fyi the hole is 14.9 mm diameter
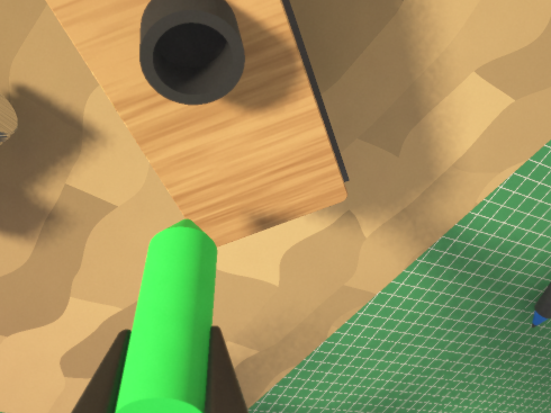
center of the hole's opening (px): (193, 60)
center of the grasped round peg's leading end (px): (187, 223)
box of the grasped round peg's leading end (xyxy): [180, 218, 193, 228]
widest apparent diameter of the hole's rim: 80 px
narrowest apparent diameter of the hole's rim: 72 px
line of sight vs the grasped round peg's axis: 43°
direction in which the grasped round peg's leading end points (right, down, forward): [-0.07, -0.65, 0.76]
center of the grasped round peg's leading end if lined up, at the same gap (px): (194, 66)
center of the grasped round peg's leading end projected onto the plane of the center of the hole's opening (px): (186, 216)

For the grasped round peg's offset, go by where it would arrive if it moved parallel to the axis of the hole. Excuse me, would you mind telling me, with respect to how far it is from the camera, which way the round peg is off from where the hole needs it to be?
Too far from the camera

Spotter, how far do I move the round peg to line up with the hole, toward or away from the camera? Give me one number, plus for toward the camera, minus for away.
+39.3 mm

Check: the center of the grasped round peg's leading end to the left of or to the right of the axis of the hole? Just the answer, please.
left

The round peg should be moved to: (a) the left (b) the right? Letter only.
b

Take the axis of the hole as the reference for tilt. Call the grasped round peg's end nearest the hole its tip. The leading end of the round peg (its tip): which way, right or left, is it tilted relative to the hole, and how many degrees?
Right, 8°

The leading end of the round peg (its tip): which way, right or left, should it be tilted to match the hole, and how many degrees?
Left, 8°
